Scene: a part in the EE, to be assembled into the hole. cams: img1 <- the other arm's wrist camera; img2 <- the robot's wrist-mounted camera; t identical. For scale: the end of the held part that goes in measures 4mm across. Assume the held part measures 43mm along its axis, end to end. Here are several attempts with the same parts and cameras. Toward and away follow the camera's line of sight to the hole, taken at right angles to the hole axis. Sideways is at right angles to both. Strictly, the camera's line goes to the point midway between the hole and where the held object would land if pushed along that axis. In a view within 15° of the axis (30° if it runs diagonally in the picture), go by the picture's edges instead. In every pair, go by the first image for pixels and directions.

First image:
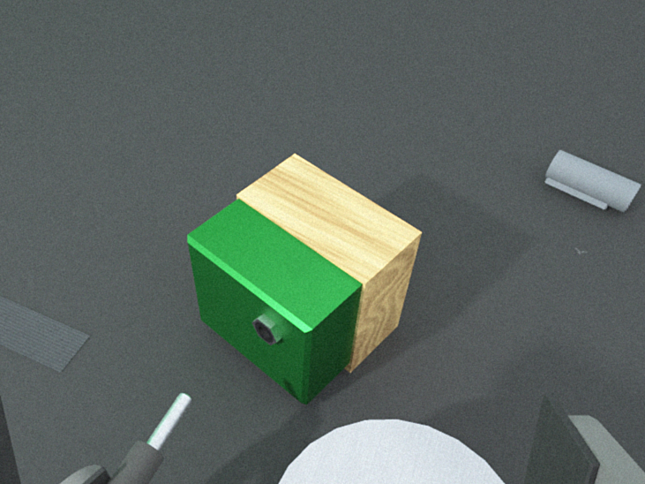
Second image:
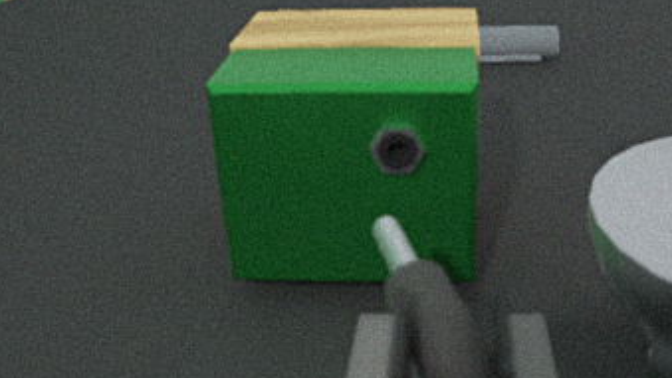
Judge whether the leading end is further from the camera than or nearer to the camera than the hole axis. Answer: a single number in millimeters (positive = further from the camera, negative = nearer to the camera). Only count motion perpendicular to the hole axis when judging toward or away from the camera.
-1
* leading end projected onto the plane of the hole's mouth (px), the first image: (263, 329)
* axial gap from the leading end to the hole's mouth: 30 mm

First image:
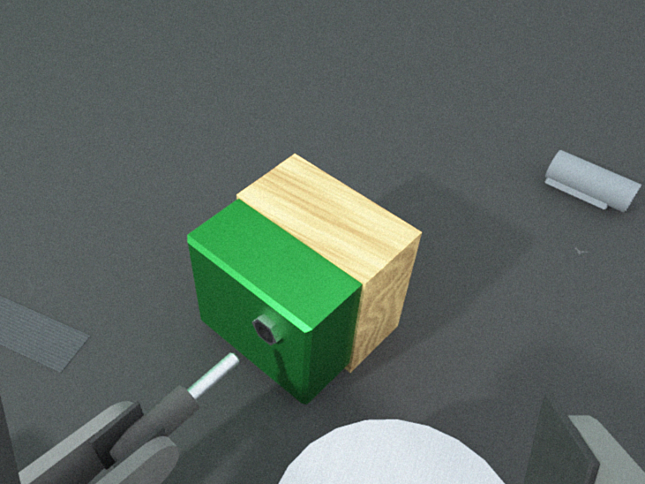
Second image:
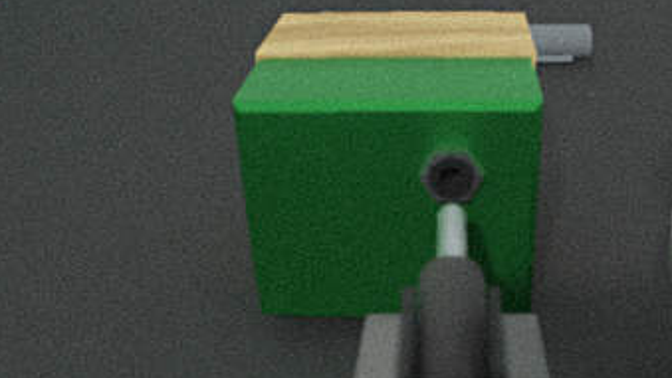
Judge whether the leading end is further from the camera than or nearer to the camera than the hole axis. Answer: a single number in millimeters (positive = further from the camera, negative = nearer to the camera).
0
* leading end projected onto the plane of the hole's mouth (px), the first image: (264, 332)
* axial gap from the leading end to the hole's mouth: 12 mm

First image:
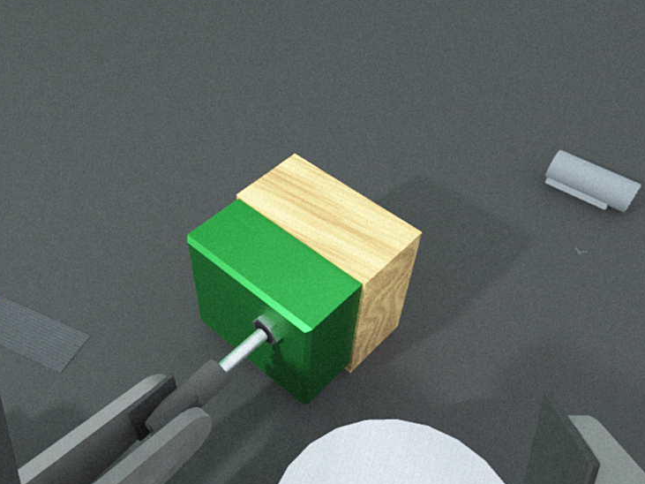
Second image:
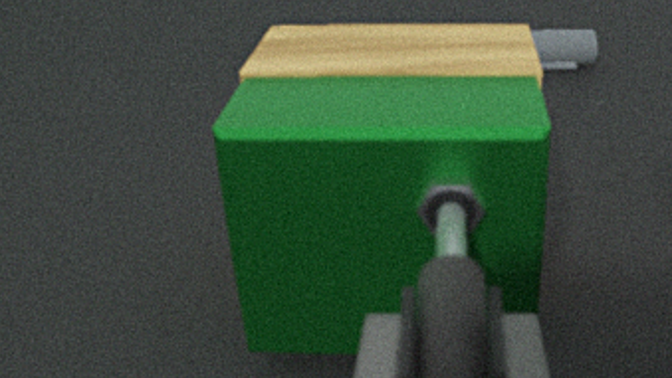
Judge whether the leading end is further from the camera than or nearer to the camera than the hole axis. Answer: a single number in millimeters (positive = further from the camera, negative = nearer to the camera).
0
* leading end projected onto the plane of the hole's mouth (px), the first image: (264, 332)
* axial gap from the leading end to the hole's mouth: 0 mm
